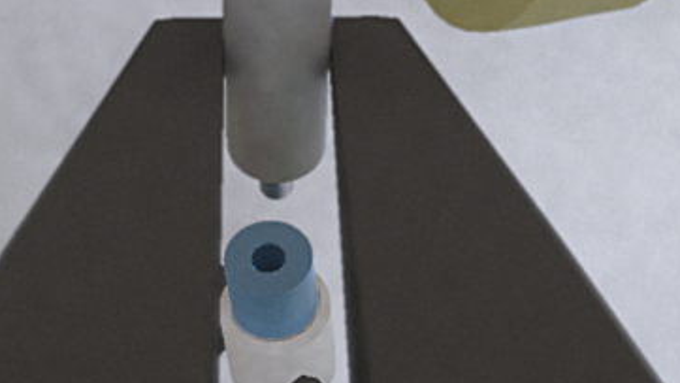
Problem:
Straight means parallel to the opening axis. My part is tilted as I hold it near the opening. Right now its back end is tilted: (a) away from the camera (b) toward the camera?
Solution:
b
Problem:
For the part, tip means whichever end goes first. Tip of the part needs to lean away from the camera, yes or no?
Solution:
No
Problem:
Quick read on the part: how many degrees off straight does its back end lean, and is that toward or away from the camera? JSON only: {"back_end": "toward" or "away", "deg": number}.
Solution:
{"back_end": "toward", "deg": 2.0}
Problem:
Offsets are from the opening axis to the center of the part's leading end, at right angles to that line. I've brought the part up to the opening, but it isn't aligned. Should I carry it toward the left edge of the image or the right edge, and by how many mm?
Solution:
The left edge, 1.9 mm
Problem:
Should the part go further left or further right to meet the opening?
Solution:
left
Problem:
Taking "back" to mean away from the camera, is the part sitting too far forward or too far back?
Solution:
too far back
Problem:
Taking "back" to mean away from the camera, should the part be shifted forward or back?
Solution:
forward
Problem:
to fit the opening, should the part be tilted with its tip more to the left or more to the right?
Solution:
right
